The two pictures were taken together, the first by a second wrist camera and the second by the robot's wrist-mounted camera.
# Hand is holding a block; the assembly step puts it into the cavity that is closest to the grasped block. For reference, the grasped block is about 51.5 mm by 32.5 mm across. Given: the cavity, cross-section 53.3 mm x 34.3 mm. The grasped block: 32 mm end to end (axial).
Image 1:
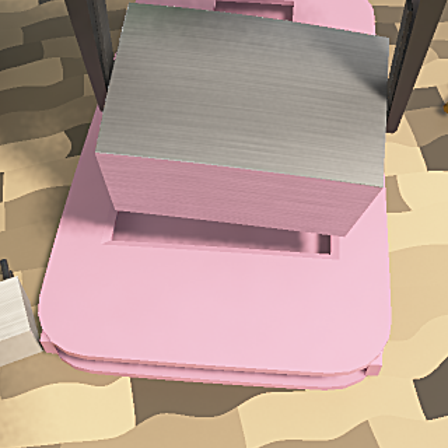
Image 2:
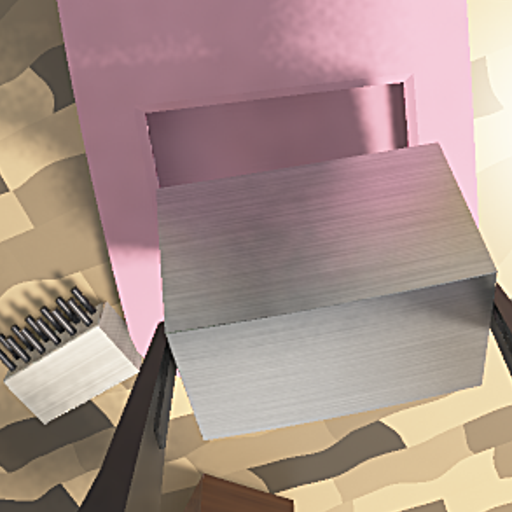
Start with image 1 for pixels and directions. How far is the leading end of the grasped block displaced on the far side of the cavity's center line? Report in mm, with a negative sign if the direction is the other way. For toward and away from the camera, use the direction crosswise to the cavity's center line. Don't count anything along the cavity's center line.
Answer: -4
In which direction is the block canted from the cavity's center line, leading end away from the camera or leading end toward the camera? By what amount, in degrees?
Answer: 20° away
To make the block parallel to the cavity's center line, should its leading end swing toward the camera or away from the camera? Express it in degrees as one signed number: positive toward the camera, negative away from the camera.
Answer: 20
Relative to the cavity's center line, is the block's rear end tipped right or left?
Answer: Right
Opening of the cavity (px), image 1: [226, 189]
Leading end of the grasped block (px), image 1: [238, 155]
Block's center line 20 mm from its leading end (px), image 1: [245, 117]
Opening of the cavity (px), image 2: [284, 177]
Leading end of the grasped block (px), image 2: [305, 228]
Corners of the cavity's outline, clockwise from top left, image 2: [144, 114], [404, 83], [416, 233], [173, 263]
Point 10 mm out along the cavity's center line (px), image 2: [284, 196]
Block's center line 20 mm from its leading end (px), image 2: [325, 308]
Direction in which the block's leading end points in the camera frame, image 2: [-0.24, -0.58, 0.78]
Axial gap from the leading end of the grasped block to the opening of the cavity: 17 mm
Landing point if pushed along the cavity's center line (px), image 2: [302, 192]
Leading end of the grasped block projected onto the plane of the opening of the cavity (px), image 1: [238, 202]
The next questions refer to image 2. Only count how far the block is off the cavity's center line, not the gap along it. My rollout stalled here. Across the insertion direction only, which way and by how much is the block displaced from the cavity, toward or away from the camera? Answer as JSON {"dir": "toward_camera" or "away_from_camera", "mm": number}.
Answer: {"dir": "away_from_camera", "mm": 4}
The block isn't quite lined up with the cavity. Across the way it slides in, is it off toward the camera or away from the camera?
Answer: away
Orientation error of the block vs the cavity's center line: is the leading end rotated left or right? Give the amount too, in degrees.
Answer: 7° left
